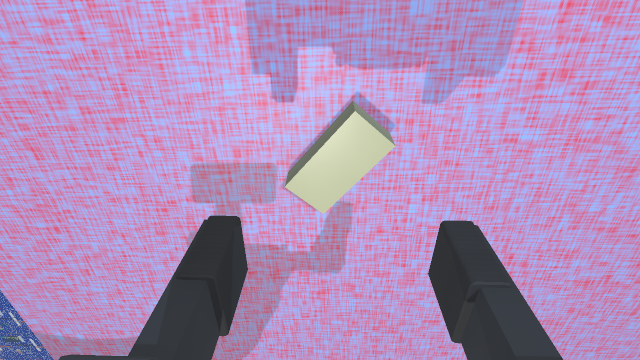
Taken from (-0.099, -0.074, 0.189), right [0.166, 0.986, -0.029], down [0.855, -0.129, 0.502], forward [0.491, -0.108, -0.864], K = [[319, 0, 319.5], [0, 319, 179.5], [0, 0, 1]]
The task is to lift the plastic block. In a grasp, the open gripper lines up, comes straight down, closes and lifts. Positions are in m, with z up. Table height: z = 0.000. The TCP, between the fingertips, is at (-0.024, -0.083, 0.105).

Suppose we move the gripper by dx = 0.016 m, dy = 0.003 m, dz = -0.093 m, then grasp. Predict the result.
A finger hits the plastic block on the way in.

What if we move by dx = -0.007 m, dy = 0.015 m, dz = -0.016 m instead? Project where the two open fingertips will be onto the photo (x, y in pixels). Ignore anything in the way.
(287, 196) and (462, 200)

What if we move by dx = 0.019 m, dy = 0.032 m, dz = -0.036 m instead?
(341, 214) and (483, 217)

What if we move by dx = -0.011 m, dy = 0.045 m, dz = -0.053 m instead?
(358, 138) and (502, 140)

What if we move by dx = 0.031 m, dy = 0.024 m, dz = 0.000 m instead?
(327, 299) and (498, 304)

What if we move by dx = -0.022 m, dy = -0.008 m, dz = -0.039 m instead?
(232, 145) and (387, 147)

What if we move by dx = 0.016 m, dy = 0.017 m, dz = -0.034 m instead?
(307, 216) and (450, 219)

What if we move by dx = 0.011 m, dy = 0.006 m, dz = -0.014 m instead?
(276, 239) and (439, 243)

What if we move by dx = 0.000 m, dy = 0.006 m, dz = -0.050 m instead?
(280, 173) and (416, 175)
